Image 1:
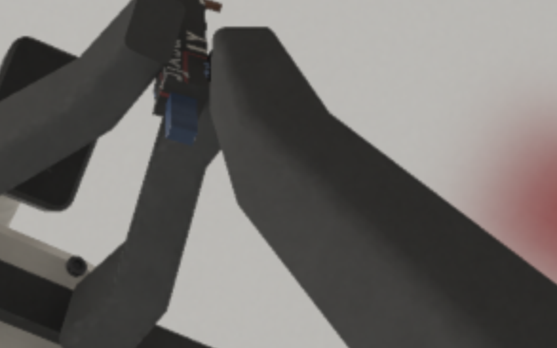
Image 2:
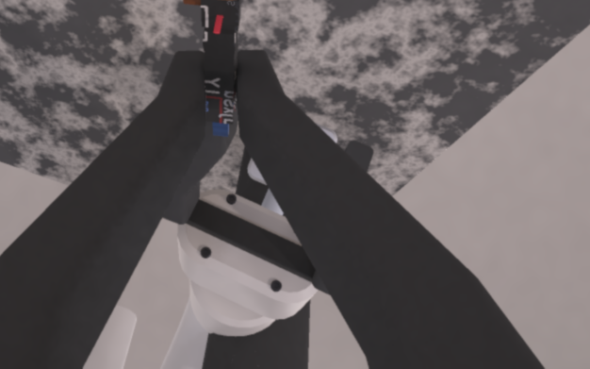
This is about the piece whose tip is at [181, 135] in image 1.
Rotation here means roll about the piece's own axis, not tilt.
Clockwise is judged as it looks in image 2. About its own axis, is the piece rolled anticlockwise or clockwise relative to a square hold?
clockwise
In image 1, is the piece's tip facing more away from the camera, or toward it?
toward
